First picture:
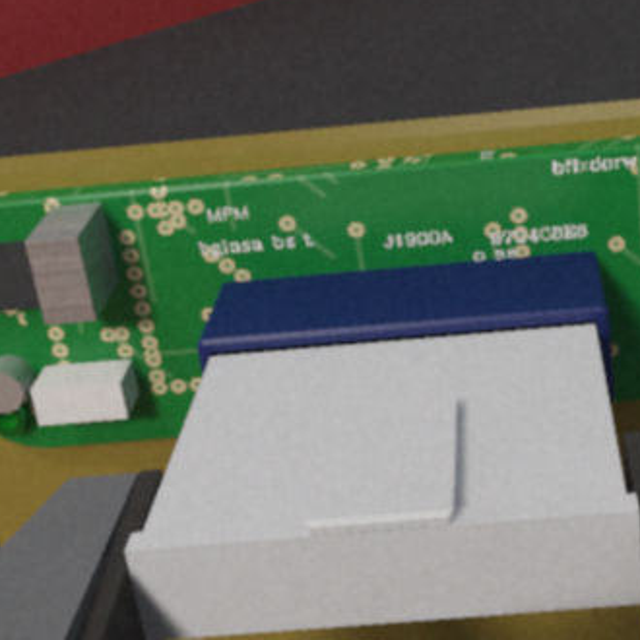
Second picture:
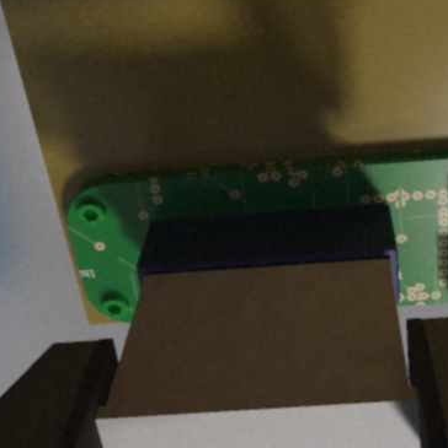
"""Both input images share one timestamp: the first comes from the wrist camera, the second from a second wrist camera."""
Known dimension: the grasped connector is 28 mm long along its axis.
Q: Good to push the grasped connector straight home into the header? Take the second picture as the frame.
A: Yes. It's lined up and straight, so push it straight in.

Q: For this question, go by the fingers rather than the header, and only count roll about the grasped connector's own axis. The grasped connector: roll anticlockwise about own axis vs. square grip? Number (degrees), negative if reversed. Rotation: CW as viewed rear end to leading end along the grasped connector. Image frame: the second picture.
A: 0.0
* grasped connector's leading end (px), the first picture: (406, 375)
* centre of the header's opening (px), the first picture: (406, 374)
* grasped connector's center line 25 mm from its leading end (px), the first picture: (389, 551)
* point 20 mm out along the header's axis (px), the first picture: (393, 508)
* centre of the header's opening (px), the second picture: (269, 285)
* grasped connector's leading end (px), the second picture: (269, 286)
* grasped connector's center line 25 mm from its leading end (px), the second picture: (260, 416)
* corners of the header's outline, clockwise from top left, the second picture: (143, 272), (390, 255), (392, 299), (153, 315)
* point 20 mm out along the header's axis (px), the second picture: (262, 384)
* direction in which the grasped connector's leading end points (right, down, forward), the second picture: [0.00, -0.42, 0.91]
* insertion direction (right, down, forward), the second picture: [0.00, -0.42, 0.91]
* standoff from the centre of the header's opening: 0 mm
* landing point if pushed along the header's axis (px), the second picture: (269, 285)
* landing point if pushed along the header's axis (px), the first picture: (406, 374)
